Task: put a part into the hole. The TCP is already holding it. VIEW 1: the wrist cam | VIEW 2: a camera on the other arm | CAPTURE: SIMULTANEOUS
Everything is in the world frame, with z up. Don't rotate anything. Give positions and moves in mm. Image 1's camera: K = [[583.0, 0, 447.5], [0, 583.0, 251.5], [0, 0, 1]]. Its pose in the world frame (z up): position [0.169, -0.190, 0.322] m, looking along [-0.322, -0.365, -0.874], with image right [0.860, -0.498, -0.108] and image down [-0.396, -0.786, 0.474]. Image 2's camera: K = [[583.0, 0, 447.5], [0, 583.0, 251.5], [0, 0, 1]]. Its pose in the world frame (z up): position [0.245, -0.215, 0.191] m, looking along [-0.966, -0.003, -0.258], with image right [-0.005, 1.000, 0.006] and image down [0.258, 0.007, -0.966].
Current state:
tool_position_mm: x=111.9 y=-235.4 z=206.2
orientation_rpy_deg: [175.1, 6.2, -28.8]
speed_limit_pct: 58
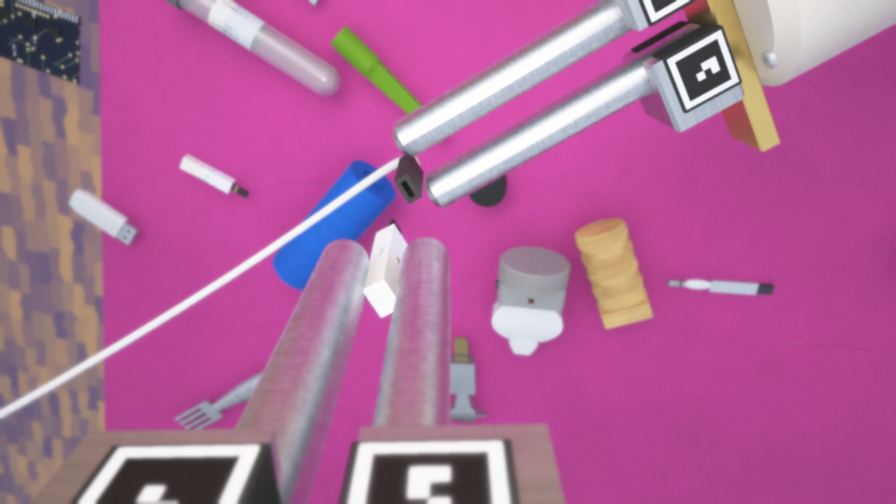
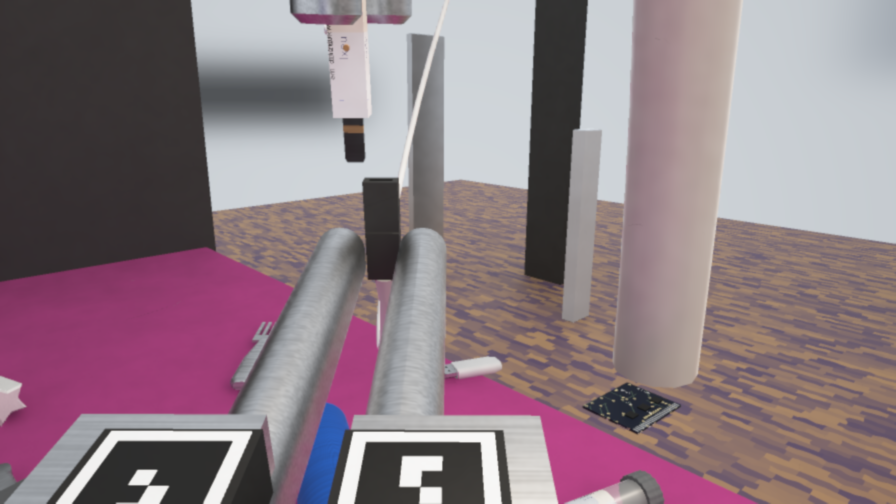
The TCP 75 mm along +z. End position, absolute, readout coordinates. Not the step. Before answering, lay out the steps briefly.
Now at x=111.9 y=-235.4 z=206.2
Move by x=0.0 y=0.0 z=75.0
x: 111.9 + 0.0 = 111.9
y: -235.4 + 0.0 = -235.4
z: 206.2 + 75.0 = 281.2
=> x=111.9 y=-235.4 z=281.2

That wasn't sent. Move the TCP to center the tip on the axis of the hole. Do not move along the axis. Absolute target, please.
x=119.9 y=-228.7 z=205.1
